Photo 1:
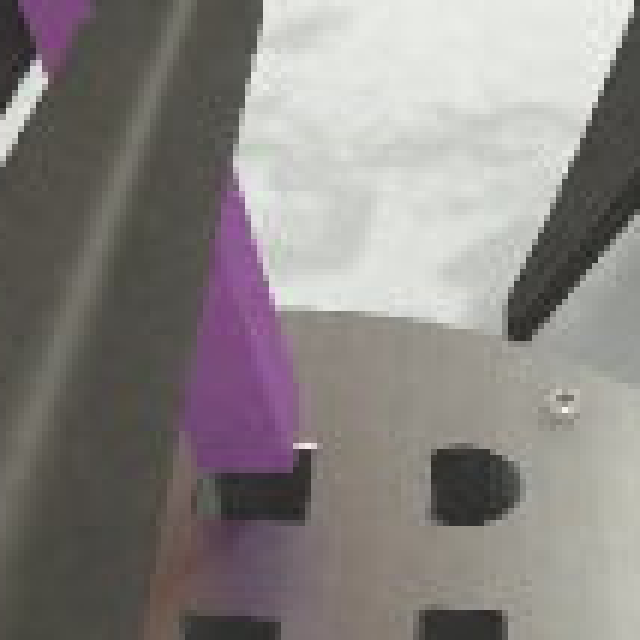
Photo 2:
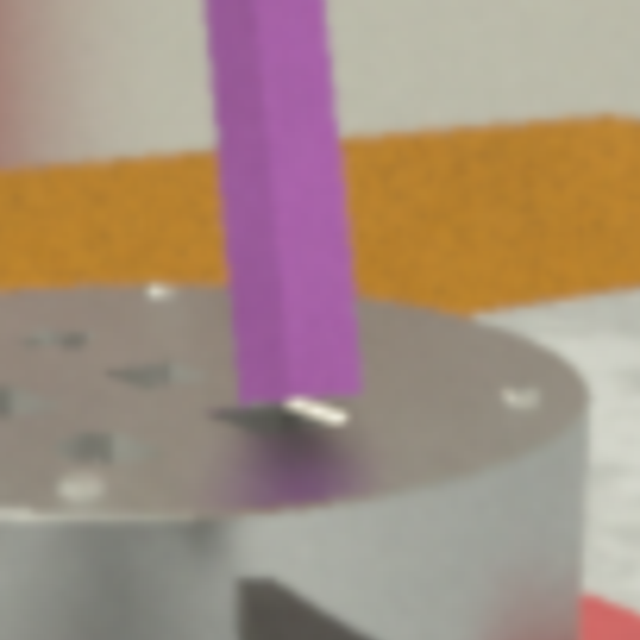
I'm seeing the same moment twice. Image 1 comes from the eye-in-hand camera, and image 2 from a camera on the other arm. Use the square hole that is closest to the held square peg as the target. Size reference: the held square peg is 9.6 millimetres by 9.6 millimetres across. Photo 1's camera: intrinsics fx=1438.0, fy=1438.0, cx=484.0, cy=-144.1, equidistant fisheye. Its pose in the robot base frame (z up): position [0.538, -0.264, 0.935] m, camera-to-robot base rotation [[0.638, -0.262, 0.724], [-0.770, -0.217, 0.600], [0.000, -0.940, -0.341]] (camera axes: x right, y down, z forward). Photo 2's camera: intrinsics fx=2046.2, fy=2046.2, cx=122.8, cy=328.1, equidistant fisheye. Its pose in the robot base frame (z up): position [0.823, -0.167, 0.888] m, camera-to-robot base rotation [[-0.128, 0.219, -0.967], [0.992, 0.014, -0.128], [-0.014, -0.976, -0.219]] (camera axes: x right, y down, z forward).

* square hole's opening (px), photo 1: (254, 480)
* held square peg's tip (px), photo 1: (251, 432)
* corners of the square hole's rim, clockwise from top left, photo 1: (210, 442), (313, 446), (303, 520), (193, 514)
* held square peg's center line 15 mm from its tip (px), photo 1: (221, 349)
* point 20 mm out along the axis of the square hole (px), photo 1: (236, 330)
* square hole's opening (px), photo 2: (273, 416)
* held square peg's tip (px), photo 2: (301, 398)
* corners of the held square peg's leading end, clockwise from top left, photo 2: (239, 404), (310, 397), (362, 393), (291, 399)
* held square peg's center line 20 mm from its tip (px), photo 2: (284, 215)
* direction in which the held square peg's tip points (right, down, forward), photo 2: [0.09, 1.00, -0.03]
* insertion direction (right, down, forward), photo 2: [0.01, 0.98, 0.22]
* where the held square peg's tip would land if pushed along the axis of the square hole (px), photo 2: (300, 423)
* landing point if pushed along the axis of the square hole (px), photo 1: (254, 452)
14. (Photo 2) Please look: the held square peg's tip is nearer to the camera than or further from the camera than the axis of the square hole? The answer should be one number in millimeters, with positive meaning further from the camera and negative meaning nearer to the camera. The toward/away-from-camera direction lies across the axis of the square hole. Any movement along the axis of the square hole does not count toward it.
-3.0
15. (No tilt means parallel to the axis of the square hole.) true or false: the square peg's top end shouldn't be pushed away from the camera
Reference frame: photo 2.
true
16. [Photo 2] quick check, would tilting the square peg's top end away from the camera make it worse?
yes
